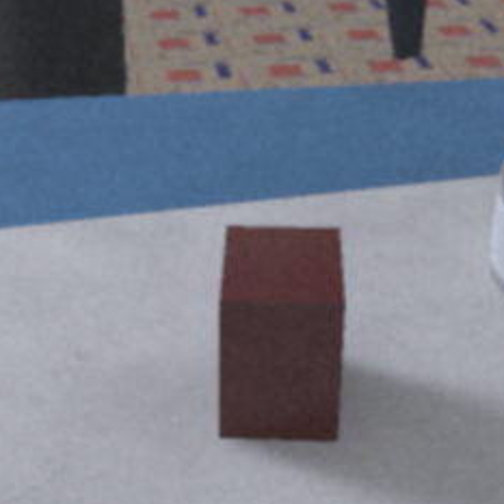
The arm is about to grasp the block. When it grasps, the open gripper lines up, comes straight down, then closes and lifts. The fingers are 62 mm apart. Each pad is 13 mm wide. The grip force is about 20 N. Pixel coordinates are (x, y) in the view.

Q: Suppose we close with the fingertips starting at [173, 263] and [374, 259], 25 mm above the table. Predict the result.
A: The fingers miss it, and close on air.
